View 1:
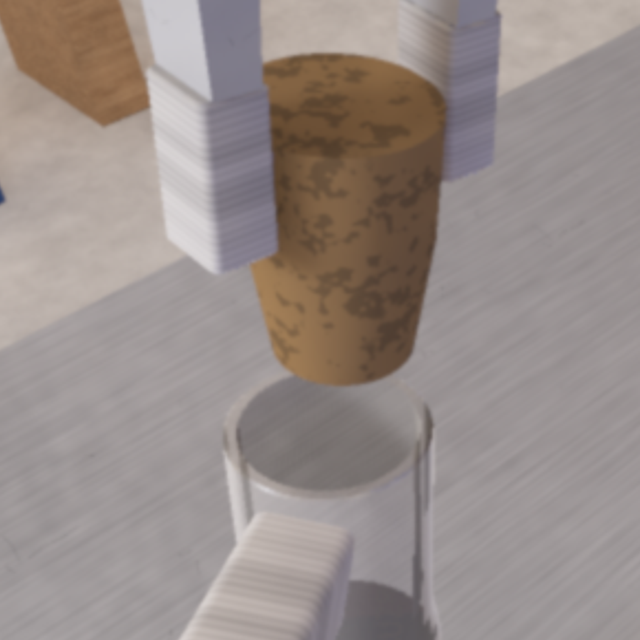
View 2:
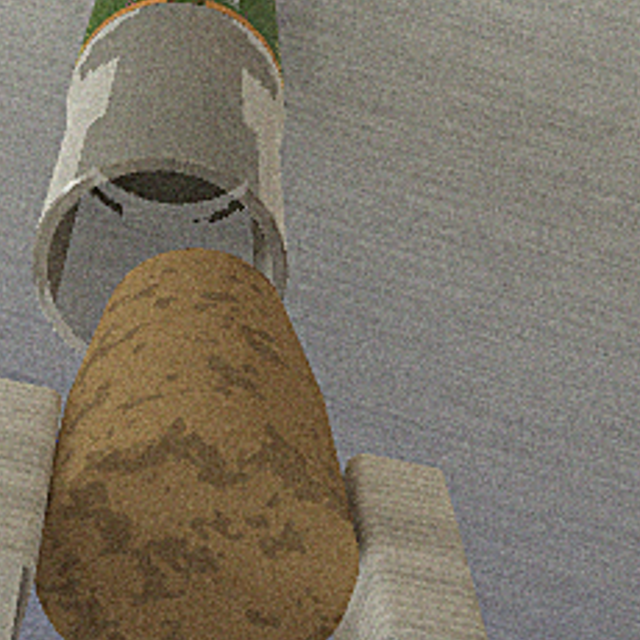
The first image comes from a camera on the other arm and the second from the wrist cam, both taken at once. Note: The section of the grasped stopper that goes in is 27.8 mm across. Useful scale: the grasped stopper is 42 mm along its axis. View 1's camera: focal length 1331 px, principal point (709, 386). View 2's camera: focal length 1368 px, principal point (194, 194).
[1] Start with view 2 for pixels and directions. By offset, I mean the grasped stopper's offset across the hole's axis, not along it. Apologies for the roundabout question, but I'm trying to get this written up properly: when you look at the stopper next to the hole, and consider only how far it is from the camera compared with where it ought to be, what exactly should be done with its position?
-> Move it farther from the camera
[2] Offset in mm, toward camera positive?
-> 0.7 mm
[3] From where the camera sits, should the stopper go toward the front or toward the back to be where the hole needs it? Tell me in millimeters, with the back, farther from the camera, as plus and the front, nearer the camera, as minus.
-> +0.7 mm
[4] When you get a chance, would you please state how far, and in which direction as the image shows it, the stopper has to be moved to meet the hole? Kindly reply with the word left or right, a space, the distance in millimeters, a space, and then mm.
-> left 4.9 mm
